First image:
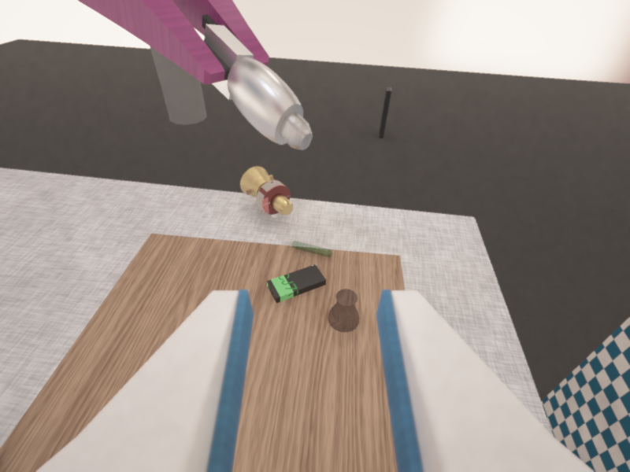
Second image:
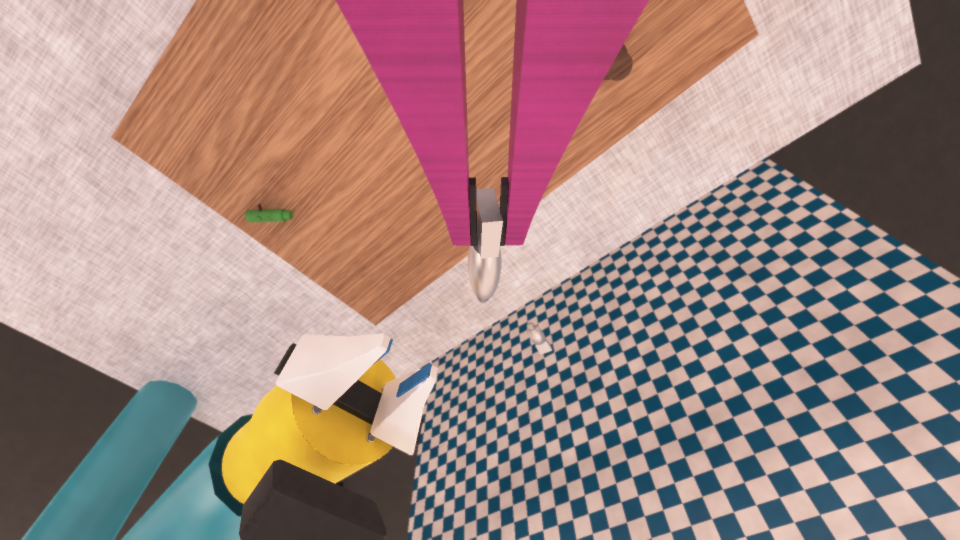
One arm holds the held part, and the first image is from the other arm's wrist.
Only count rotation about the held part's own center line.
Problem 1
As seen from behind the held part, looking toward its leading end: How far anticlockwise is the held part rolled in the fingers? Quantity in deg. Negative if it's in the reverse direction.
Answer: 10

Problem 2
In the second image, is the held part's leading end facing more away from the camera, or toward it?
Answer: away
